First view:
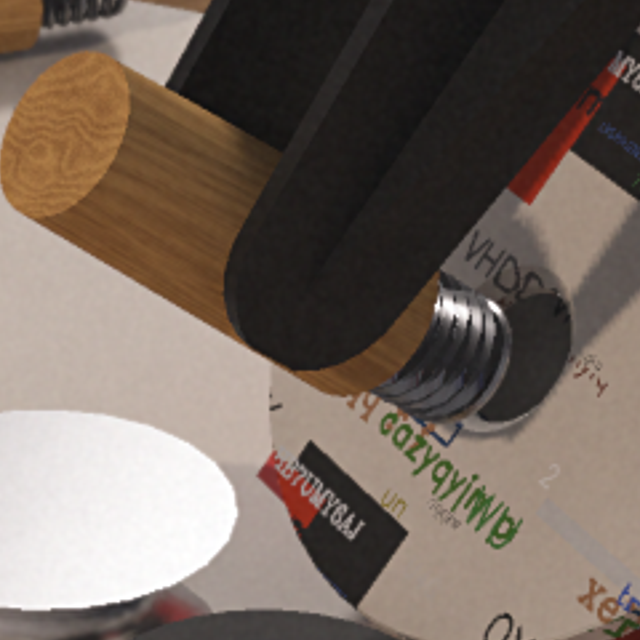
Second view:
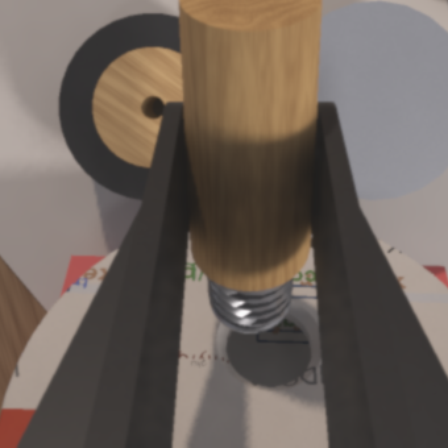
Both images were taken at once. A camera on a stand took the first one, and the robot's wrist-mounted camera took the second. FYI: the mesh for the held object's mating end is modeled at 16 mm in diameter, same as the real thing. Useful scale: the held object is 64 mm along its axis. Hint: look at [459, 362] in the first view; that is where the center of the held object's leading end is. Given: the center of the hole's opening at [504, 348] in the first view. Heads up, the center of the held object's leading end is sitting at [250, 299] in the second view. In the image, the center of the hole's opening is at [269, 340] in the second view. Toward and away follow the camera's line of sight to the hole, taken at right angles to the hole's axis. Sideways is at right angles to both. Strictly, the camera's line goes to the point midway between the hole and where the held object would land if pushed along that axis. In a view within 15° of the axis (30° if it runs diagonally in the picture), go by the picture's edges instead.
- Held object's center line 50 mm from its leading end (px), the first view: [158, 188]
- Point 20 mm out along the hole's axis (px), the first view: [390, 280]
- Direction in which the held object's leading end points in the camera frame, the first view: [0.62, 0.32, 0.71]
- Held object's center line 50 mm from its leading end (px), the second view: [250, 84]
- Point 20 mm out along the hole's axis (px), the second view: [276, 276]
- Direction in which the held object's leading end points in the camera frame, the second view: [0.00, 0.76, 0.64]
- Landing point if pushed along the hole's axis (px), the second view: [248, 323]
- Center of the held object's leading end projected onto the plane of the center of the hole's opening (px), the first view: [505, 389]
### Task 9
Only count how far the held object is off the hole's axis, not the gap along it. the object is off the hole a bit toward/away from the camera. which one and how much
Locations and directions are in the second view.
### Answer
away, 3.2 mm
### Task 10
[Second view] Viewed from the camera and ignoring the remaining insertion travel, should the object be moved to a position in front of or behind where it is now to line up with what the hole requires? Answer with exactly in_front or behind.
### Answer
in_front
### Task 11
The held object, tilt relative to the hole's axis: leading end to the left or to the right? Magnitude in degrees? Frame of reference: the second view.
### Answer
Right, 2°
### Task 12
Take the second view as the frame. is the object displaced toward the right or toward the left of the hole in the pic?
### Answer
toward the left
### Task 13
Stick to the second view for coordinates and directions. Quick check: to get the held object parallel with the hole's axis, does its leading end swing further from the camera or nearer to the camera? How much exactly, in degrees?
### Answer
0°
